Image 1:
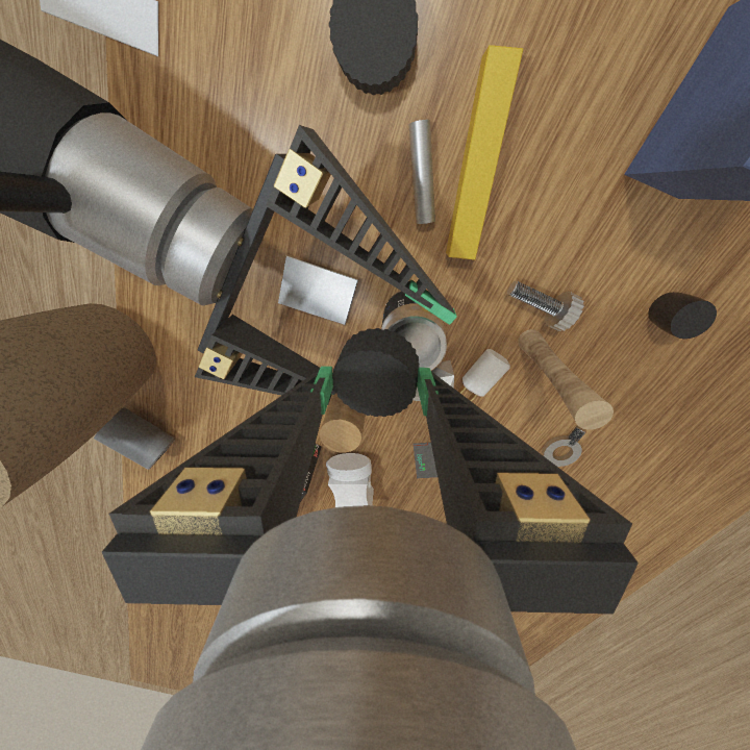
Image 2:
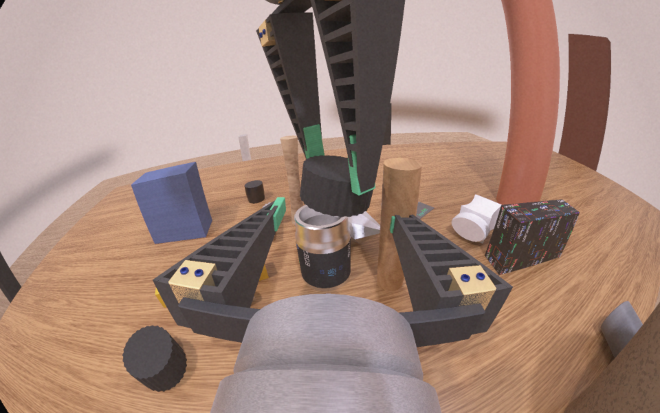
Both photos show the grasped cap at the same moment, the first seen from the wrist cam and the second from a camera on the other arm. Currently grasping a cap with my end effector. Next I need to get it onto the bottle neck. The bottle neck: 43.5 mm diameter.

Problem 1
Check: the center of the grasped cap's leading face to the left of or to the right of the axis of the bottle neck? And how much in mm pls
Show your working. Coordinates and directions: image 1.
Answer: Leading end at (379, 362), bottle neck at (413, 347)
Gap along the axis ≈ 21.9 mm
Pushed straight on, it lands at (381, 347)
Its miss has a component of 32.1 px to the left
Scale that way ≈ 1.5 px/mm
Offset = 32.1 / 1.5 = 21.4 mm
Answer: Left, 21.4 mm
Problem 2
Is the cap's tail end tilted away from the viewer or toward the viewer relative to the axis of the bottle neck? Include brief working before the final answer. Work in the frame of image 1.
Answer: If it were straight, the cap would be seen about 27° from end-on
It's seen about 37° from end-on
Its tail end leans 37 - 27 = 10° away from the viewer, so its leading end points toward the viewer
Answer: Away
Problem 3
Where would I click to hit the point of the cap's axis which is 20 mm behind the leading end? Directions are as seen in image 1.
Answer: (374, 382)
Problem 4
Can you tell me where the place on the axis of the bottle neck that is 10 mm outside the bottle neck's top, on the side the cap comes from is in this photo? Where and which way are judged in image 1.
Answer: (414, 354)
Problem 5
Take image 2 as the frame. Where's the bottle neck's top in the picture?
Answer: (321, 213)
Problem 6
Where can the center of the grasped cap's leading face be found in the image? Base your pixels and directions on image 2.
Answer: (335, 198)
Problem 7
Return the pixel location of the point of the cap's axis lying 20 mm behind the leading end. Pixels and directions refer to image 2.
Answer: (339, 171)
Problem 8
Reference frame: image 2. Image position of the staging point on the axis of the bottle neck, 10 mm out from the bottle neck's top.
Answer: (320, 202)
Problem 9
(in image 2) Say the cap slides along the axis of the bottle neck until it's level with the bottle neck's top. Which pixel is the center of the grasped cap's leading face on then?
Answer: (336, 225)
